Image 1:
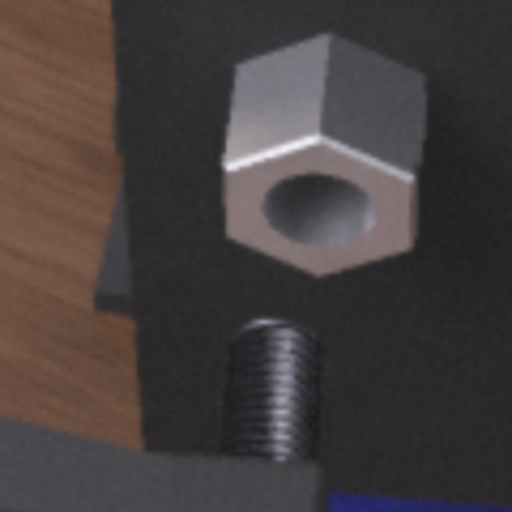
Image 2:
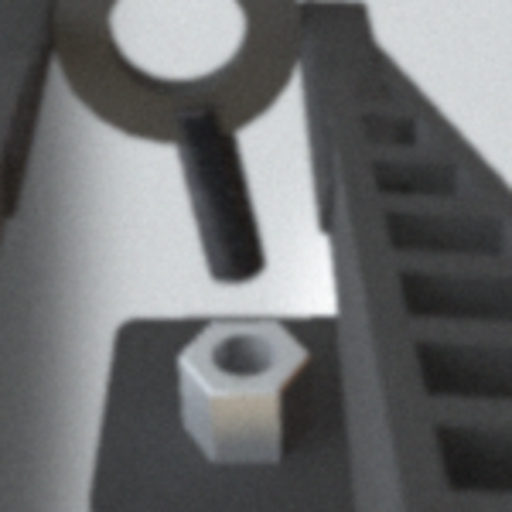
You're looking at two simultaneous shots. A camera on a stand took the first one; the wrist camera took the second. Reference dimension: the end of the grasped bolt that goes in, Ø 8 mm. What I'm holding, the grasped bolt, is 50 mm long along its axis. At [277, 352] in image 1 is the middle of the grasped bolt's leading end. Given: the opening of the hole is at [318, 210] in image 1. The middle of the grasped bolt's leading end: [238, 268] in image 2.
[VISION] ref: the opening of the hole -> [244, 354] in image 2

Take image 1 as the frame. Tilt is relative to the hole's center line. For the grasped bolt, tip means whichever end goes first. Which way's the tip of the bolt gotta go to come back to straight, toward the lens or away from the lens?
Toward
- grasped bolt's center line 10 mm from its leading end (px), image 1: [265, 440]
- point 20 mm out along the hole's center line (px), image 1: [296, 405]
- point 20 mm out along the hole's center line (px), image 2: [238, 228]
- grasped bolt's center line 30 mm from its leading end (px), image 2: [187, 64]
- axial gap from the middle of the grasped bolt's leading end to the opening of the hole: 15.1 mm
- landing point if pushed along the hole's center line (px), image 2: [243, 364]
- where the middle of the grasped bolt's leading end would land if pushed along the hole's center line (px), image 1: [295, 207]

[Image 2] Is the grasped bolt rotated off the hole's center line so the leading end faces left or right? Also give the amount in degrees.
right, 10°

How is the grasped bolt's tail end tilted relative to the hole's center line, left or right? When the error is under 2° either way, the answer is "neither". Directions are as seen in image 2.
left
